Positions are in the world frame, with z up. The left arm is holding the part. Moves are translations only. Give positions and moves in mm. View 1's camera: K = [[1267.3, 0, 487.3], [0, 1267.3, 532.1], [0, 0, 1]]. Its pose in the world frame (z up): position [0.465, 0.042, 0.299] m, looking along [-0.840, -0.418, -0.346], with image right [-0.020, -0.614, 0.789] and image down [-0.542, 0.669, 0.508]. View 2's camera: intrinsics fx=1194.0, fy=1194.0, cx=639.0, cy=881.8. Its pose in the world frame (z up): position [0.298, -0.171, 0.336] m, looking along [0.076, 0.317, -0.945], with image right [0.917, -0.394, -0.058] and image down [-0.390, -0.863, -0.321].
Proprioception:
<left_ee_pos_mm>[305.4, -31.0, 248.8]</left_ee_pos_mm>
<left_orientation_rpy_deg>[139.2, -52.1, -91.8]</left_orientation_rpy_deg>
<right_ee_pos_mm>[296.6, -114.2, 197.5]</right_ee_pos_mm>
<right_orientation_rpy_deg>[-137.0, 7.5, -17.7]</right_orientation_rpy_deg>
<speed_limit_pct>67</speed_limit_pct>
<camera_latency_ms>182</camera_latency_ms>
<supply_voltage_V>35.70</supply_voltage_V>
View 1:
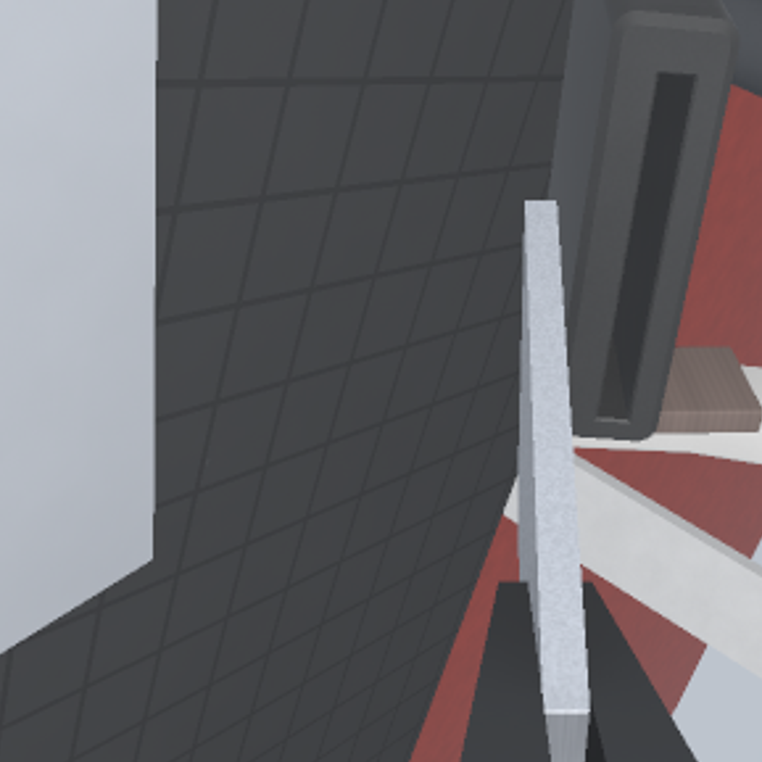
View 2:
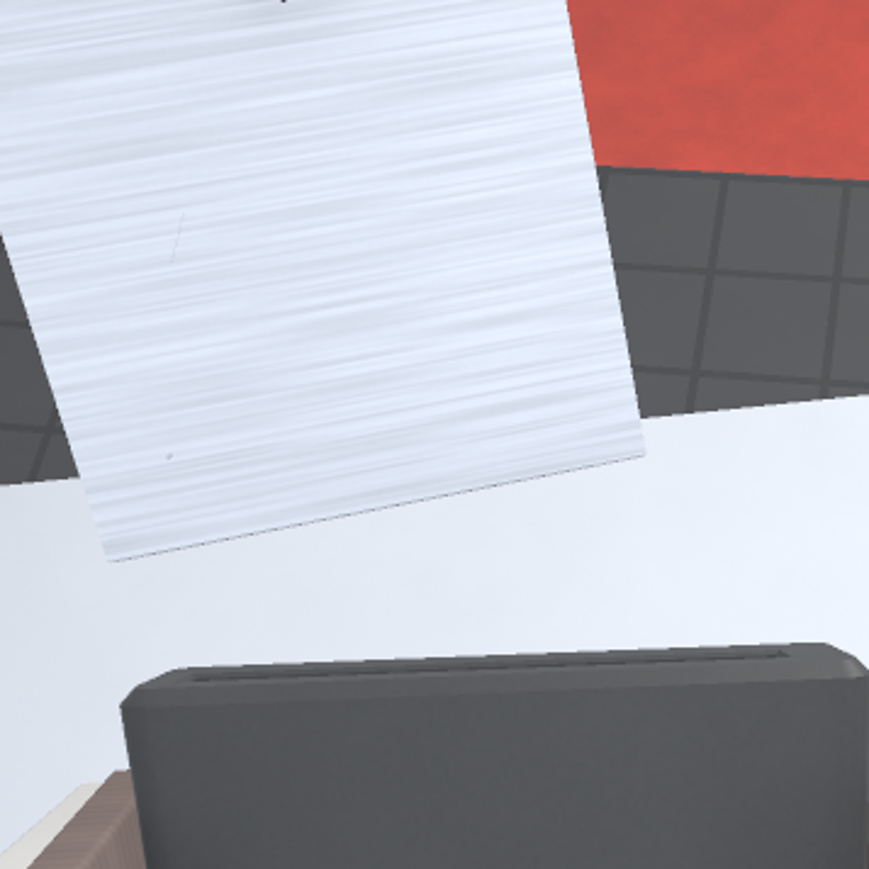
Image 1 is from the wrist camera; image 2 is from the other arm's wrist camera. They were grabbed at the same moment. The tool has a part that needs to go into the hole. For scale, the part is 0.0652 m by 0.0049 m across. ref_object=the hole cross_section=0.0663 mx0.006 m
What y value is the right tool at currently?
-114.2
